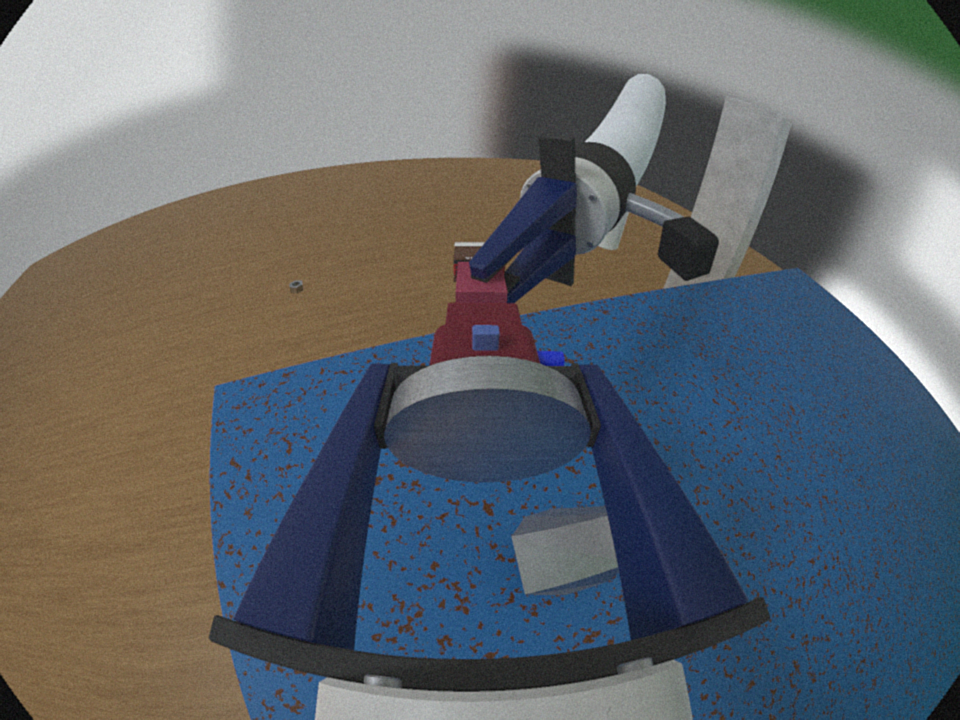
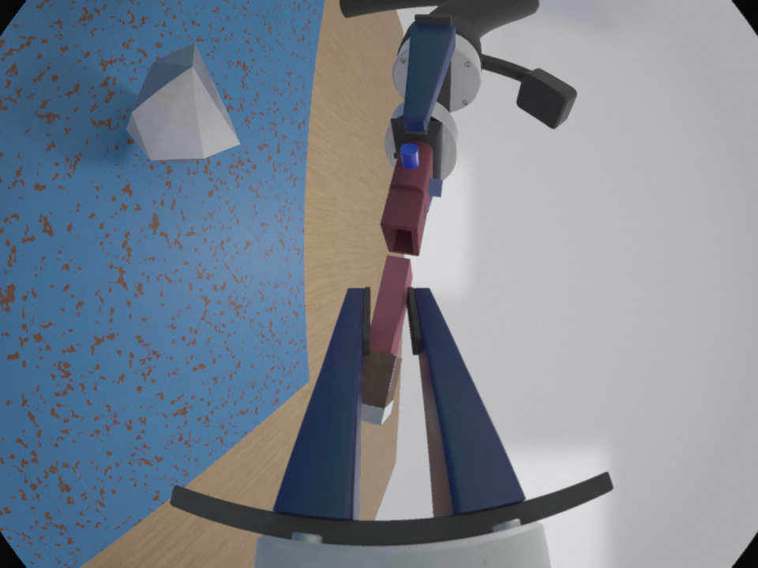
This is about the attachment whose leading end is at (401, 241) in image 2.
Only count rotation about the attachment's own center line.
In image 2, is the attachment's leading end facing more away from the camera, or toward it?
toward

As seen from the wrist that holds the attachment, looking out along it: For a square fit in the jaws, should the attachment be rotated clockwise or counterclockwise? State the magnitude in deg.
0°
